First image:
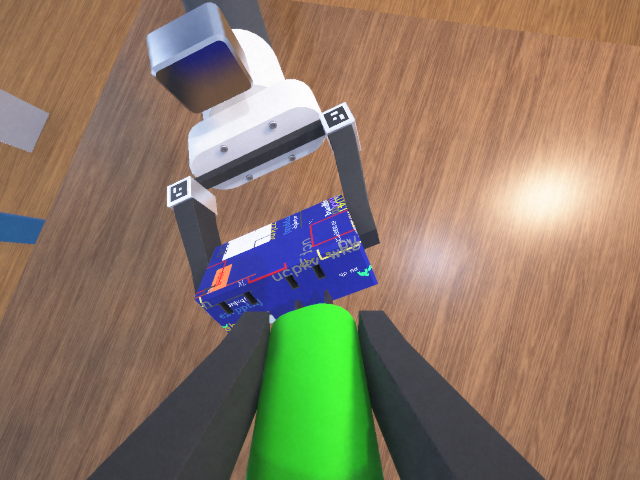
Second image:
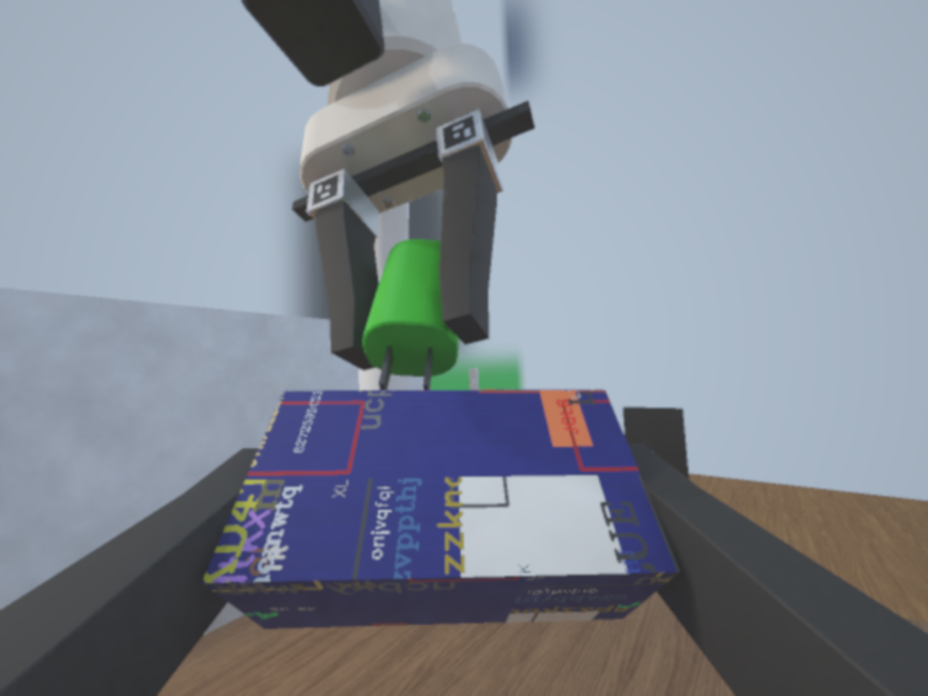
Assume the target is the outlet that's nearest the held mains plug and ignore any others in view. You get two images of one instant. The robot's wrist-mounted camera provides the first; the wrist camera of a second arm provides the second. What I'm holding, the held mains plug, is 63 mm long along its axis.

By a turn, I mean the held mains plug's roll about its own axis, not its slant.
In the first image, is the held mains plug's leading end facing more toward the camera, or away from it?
Away

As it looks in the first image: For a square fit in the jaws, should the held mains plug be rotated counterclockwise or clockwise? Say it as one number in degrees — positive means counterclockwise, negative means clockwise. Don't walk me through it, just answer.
-23

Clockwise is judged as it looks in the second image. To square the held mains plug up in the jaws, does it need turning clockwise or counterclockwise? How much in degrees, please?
Counterclockwise, 23°

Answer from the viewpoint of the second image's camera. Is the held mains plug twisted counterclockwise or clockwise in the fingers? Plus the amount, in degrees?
Clockwise, 23°

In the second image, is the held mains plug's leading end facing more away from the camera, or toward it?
Toward

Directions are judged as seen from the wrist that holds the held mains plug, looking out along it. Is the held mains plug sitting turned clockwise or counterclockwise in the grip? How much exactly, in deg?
Counterclockwise, 23°
